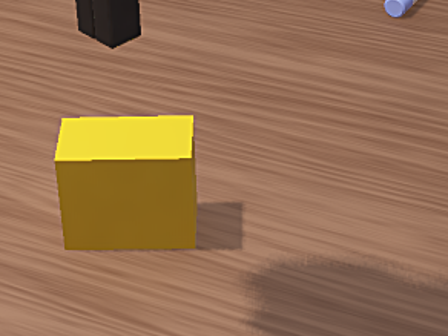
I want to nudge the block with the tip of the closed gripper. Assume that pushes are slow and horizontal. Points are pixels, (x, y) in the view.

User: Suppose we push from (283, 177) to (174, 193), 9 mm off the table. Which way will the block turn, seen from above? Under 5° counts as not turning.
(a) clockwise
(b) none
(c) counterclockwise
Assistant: c
